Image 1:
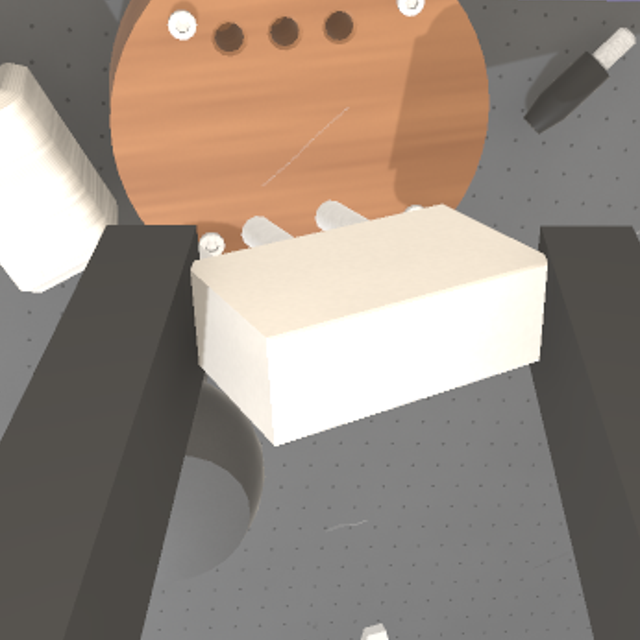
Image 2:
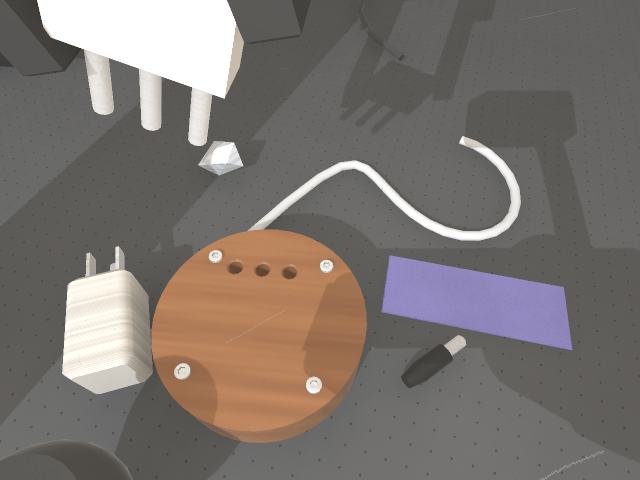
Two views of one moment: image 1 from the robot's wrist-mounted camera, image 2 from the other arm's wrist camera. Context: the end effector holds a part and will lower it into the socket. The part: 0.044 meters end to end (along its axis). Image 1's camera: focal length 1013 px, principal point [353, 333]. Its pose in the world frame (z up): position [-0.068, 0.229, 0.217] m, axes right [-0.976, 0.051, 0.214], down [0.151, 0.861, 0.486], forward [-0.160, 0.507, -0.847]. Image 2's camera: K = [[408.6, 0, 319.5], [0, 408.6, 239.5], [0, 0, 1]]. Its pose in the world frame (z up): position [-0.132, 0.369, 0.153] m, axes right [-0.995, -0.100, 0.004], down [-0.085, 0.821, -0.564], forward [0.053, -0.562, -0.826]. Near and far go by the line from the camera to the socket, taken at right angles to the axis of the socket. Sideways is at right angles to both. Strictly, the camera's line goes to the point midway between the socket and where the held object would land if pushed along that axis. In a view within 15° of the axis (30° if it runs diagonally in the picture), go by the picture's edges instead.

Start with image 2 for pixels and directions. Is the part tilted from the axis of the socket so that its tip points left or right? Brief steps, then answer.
Tip at [151, 124]
30 mm back along its center line: [149, 9]
If it were straight, that would be at [100, 3]
The difference has a component of 45.0 px right
At about 5.23 px/mm, that's 45.0 / 5.23 = 8.6 mm
Its rear end leans asin(8.6 / 30) = 17° that way, so its tip points left
=> Left
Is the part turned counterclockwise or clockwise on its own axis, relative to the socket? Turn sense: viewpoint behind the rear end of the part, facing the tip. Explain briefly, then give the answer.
Across its tip, its midline runs from [94, 105] to [205, 142]
Matched to the socket, that would run from [93, 106] to [206, 140]
So it's rolled about 2° clockwise
=> Clockwise
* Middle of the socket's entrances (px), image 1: [285, 32]
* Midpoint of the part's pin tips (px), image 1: [256, 231]
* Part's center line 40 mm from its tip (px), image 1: [402, 335]
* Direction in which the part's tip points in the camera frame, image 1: [-0.49, -0.38, 0.78]
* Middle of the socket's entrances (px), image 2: [262, 269]
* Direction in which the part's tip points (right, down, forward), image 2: [-0.31, 0.55, 0.78]
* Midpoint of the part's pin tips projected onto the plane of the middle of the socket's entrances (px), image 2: [217, 280]
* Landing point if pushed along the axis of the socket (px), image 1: [204, 76]
